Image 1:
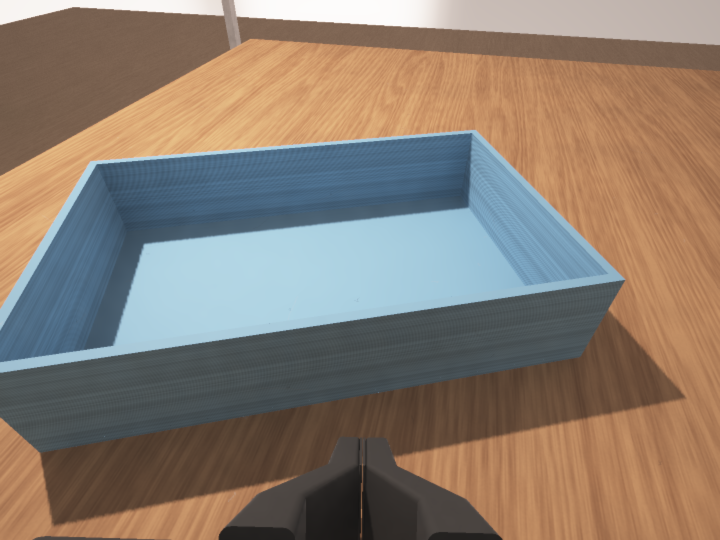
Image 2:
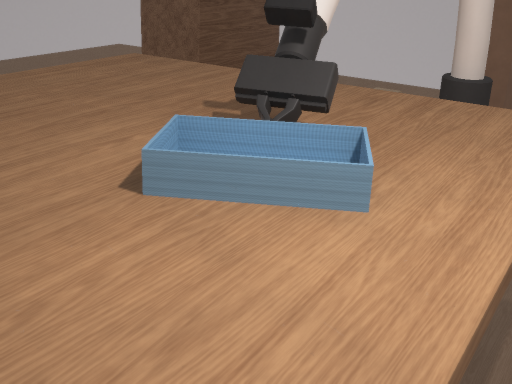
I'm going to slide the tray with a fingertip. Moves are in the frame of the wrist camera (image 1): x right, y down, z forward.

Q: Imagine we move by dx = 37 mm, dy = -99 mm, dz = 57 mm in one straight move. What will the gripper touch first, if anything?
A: The tray

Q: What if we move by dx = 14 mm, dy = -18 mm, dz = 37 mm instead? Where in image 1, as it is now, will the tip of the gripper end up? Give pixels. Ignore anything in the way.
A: (396, 381)
